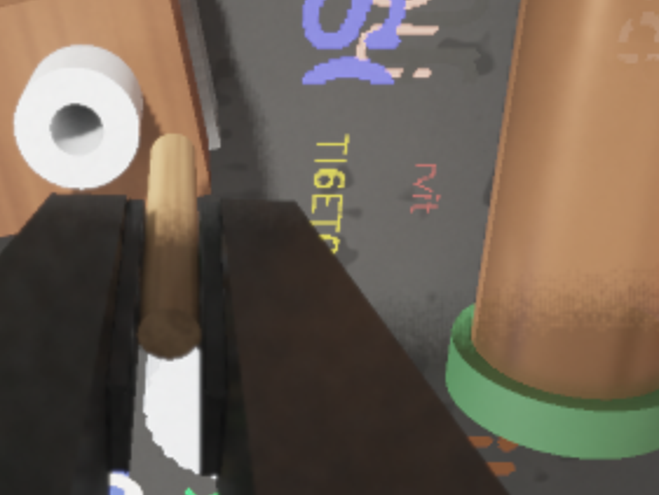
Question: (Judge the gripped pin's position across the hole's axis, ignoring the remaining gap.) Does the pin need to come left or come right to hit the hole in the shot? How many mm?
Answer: Left, 9.6 mm

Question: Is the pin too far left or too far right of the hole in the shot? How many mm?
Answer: Right, 9.6 mm

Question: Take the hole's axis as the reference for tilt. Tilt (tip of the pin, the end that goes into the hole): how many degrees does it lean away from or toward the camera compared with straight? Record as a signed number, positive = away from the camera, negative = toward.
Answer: -3°
